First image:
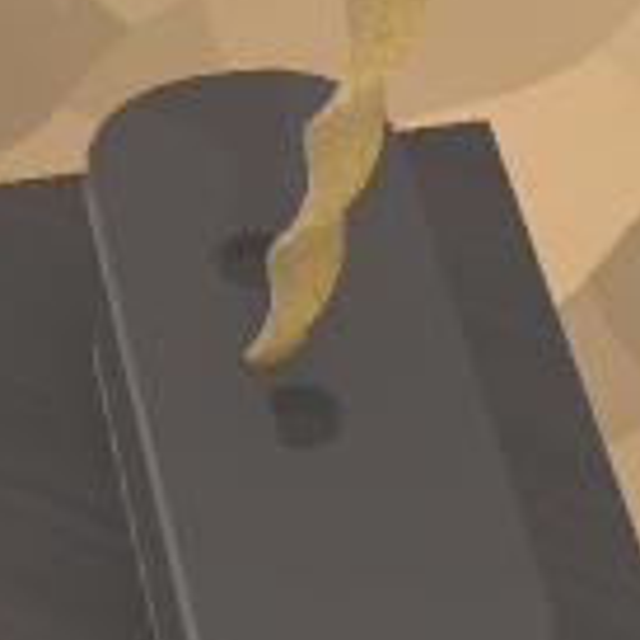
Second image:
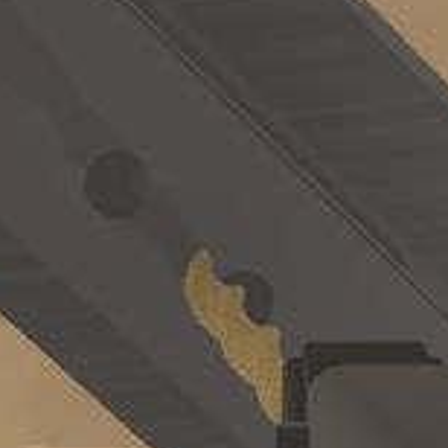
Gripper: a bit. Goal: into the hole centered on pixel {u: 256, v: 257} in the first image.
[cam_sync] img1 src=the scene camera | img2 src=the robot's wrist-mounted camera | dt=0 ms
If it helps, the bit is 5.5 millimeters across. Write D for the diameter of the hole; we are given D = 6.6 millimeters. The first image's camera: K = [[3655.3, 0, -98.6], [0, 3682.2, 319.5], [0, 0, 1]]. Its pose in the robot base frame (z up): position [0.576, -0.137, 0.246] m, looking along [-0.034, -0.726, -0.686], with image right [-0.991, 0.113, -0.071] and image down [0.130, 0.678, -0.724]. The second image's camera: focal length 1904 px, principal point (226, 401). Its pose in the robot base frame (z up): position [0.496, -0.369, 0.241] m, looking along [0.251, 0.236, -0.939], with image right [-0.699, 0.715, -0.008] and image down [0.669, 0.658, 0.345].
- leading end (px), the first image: (275, 346)
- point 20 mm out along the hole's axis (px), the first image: (255, 58)
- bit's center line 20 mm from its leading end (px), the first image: (330, 175)
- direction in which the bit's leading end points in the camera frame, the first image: [-0.12, 0.61, 0.78]
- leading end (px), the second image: (197, 274)
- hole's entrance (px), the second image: (119, 185)
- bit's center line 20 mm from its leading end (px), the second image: (243, 333)
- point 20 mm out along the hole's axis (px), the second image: (106, 236)
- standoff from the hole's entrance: 1.9 mm
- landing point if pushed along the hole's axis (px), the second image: (198, 269)
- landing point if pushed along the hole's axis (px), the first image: (275, 364)
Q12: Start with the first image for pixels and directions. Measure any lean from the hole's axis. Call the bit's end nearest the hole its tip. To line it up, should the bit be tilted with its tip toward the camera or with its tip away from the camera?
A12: Tilt it 8° with its tip toward the camera.
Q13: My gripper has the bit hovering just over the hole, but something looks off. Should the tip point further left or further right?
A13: Further right.
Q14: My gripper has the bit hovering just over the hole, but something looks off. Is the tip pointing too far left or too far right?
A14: Too far left.
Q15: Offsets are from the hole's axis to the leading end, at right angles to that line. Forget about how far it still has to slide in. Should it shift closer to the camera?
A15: No
